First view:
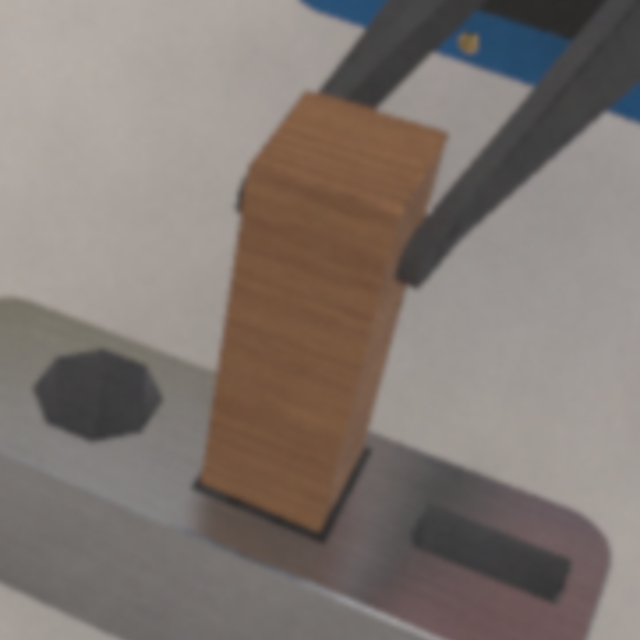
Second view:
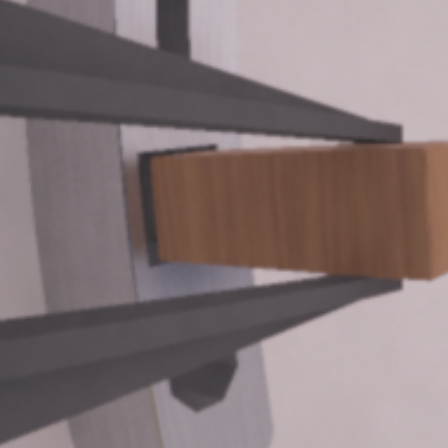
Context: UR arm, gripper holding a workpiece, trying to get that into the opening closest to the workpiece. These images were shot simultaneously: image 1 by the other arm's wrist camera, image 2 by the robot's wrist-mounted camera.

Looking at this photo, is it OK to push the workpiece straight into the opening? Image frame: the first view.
Yes. It's lined up and straight, so guide it straight in.
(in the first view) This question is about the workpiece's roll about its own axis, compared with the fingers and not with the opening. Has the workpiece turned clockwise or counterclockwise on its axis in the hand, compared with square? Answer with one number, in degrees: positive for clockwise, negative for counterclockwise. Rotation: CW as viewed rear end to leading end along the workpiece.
-7
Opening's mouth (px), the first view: (282, 468)
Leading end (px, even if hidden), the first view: (282, 466)
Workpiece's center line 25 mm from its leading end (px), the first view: (300, 381)
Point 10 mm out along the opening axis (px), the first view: (289, 436)
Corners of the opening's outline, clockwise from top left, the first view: (245, 399), (373, 449), (324, 545), (189, 488)
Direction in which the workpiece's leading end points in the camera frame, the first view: [0.00, 0.71, 0.70]
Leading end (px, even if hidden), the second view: (189, 202)
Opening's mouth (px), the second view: (183, 203)
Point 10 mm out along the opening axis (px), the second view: (209, 203)
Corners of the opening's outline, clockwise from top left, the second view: (137, 152), (217, 143), (226, 247), (148, 268)
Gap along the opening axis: 1.5 mm
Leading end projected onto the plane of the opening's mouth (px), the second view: (186, 202)
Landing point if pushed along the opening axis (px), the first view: (281, 471)
